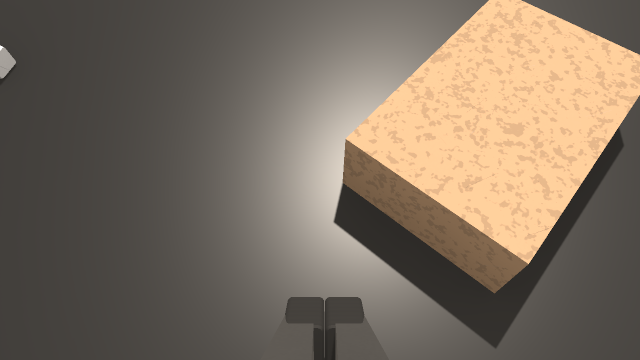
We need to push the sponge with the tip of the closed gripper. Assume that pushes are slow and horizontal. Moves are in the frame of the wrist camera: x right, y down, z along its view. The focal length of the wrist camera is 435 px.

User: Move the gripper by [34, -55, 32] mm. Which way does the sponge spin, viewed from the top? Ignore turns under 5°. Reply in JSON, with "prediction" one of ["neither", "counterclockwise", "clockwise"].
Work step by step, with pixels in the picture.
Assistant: The push goes from [324, 329] to [423, 138].
In the picture, it goes mostly up.
The center of mass is at [497, 124].
The push's line passes left of the center of mass.
Pushing up, left of the center of mass, turns it clockwise.
Answer: {"prediction": "clockwise"}
